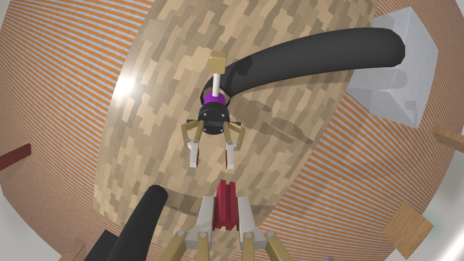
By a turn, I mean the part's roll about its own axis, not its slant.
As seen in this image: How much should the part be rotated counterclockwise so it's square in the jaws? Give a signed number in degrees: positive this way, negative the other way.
17
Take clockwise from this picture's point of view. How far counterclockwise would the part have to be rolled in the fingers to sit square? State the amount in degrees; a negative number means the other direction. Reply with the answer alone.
17
